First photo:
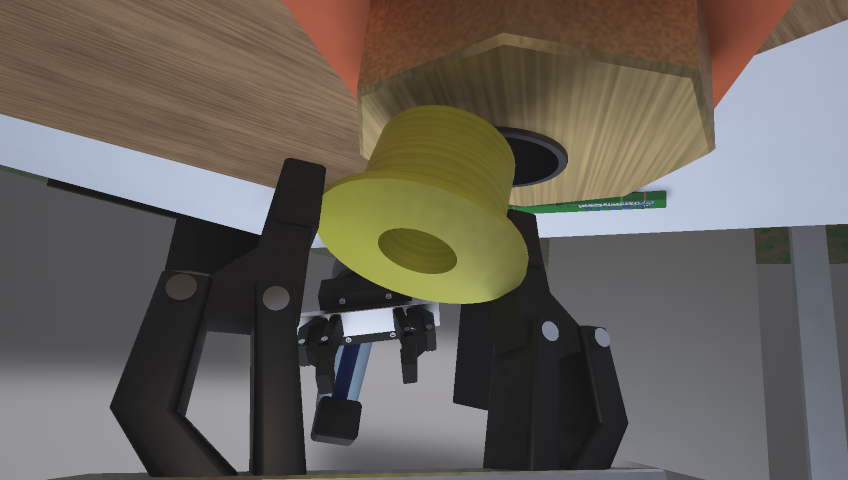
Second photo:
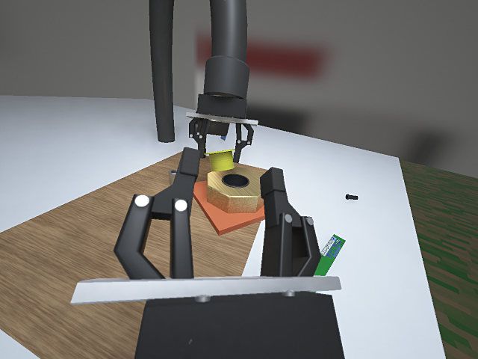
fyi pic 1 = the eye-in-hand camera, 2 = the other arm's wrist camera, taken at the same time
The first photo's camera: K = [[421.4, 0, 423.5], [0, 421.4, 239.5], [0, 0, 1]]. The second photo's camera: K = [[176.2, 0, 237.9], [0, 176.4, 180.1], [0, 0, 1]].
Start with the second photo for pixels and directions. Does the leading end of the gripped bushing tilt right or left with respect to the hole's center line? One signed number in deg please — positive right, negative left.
14.0
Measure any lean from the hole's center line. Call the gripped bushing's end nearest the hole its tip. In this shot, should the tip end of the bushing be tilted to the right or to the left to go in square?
It should be tilted to the left.
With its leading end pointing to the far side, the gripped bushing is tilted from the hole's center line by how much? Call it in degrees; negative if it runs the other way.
-17.1
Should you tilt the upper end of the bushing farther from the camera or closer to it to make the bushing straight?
closer
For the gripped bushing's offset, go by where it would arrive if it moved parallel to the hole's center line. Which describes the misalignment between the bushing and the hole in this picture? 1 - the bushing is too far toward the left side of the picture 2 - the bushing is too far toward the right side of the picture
1
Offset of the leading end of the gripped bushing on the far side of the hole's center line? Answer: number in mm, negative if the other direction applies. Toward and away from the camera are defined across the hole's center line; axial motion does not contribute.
16
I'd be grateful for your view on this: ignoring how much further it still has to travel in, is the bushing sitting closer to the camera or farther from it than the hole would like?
farther
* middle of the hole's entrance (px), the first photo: (495, 164)
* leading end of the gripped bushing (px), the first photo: (445, 162)
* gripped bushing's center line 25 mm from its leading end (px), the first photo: (422, 235)
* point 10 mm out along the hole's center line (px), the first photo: (493, 193)
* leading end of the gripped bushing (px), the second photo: (223, 169)
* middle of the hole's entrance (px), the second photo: (235, 180)
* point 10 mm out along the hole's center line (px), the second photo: (236, 174)
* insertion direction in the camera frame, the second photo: [-0.10, 0.88, 0.46]
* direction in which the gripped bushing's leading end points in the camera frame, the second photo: [0.15, 0.97, 0.19]
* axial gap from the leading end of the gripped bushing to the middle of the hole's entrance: 10 mm
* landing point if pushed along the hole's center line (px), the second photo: (222, 174)
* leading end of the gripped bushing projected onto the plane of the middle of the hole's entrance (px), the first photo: (448, 129)
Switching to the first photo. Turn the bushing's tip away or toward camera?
toward
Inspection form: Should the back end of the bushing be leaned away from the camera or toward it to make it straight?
The back end should be leaned 20.7° away from the camera.
